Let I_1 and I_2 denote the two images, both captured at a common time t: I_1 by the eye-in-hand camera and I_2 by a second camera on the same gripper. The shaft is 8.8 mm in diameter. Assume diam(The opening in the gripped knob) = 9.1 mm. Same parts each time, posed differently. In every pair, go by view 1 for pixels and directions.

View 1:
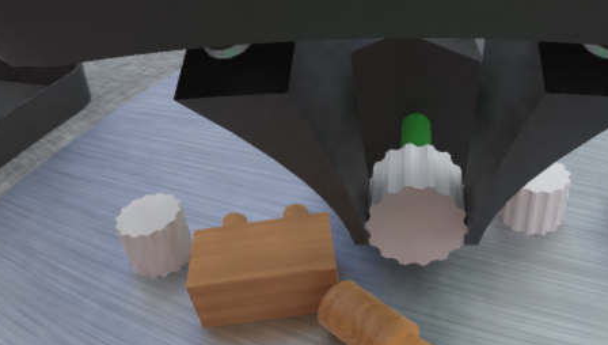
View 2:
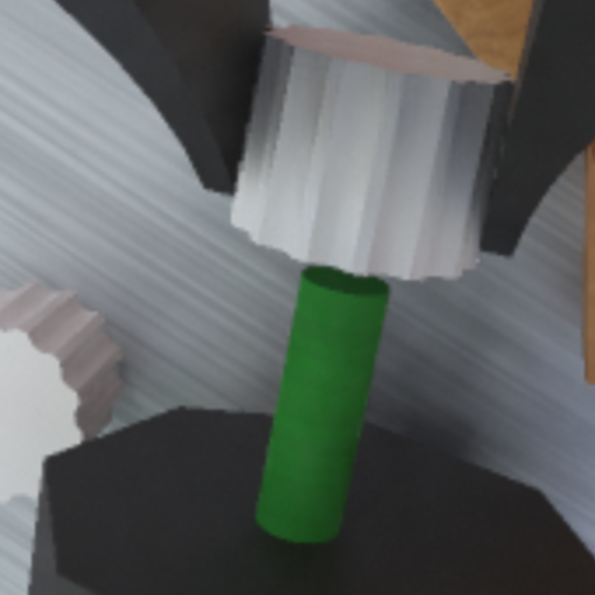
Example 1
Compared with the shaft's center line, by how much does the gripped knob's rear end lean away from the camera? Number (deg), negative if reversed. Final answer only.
0

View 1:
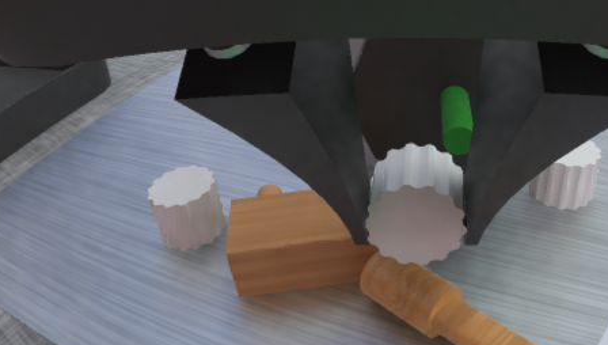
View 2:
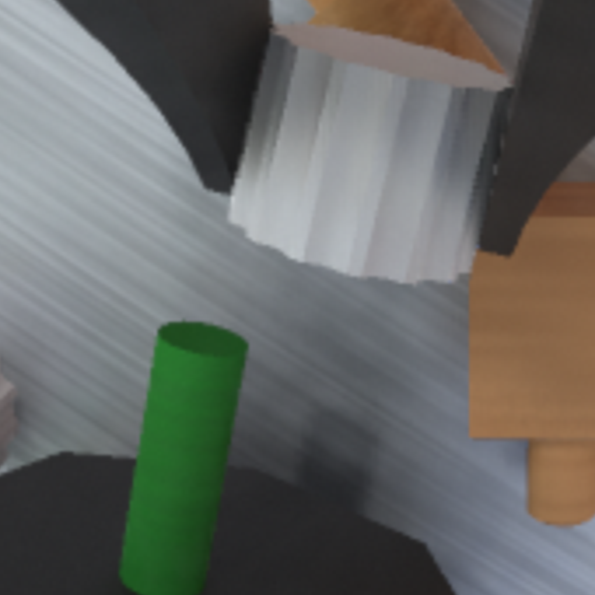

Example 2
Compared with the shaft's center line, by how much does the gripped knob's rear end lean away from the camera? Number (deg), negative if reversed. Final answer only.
-1

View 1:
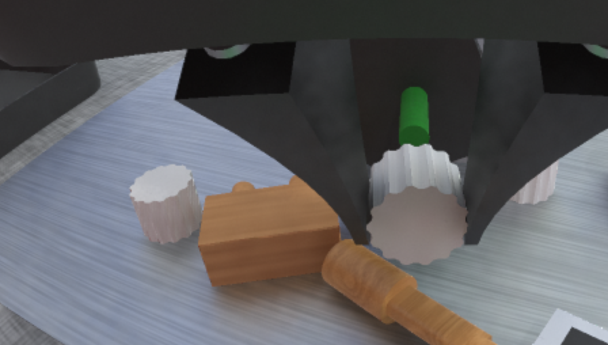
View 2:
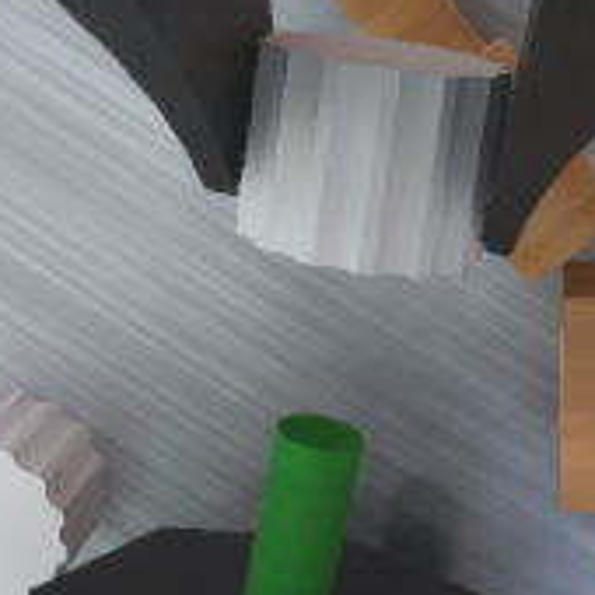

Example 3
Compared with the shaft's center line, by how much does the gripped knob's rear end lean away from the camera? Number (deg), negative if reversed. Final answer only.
0
